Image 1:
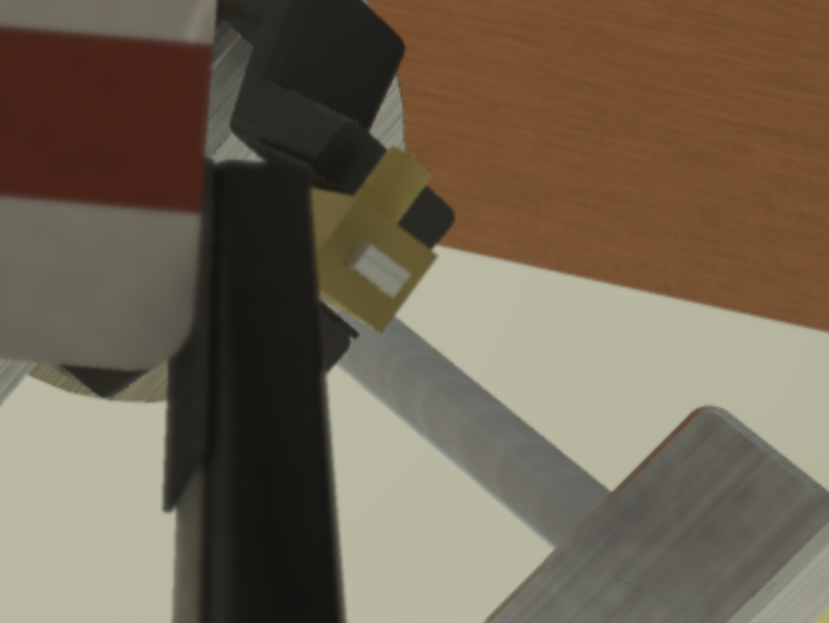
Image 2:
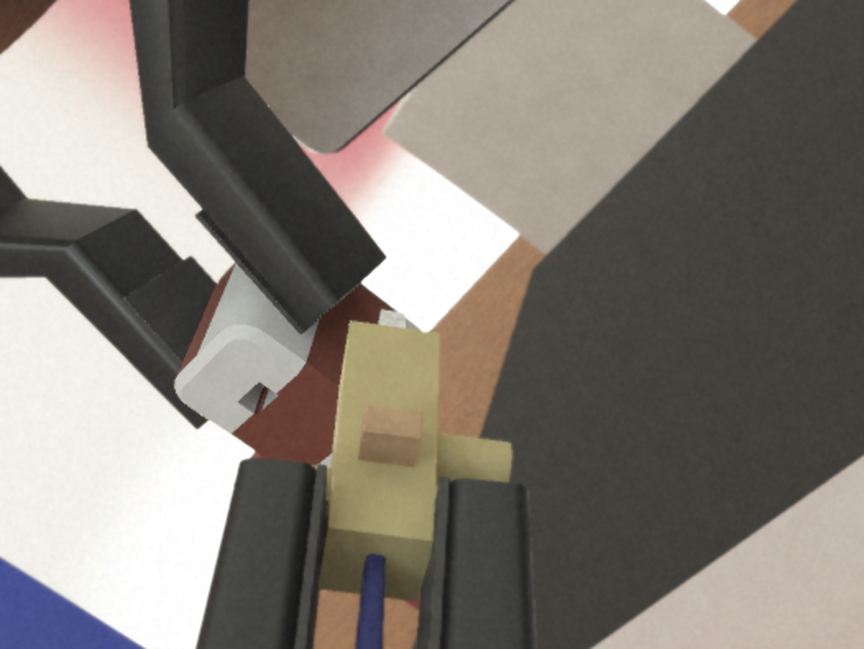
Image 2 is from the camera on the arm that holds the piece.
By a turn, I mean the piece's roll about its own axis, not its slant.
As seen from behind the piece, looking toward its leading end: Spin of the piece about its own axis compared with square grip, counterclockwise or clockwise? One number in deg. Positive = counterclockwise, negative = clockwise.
-4
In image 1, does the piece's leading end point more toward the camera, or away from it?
toward
